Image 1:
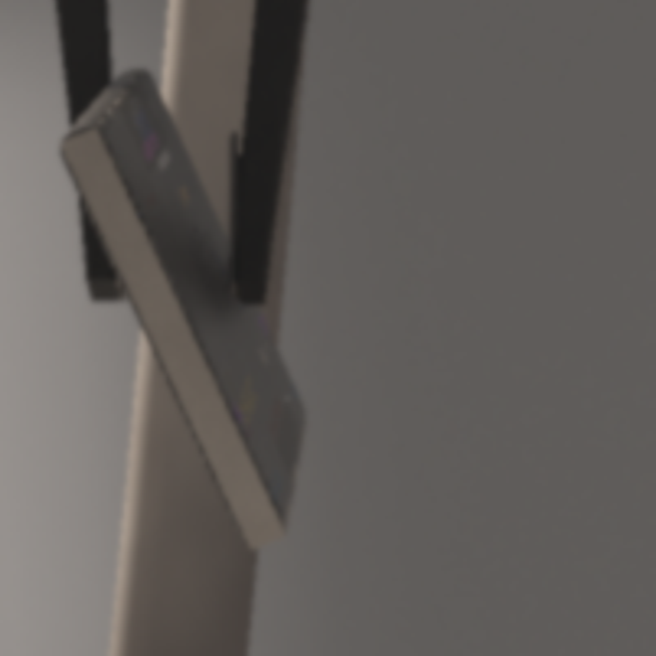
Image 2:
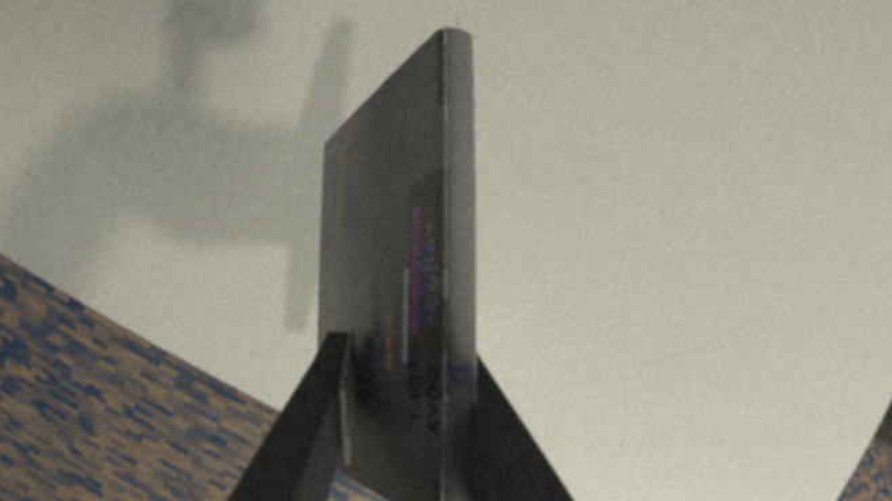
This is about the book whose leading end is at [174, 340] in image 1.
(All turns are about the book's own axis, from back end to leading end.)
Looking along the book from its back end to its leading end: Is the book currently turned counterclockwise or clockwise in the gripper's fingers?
Clockwise
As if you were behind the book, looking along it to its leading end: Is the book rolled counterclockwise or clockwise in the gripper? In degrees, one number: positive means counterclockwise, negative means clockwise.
-24
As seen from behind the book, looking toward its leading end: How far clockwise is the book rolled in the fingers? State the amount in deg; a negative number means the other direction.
24
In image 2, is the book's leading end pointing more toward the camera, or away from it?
Away
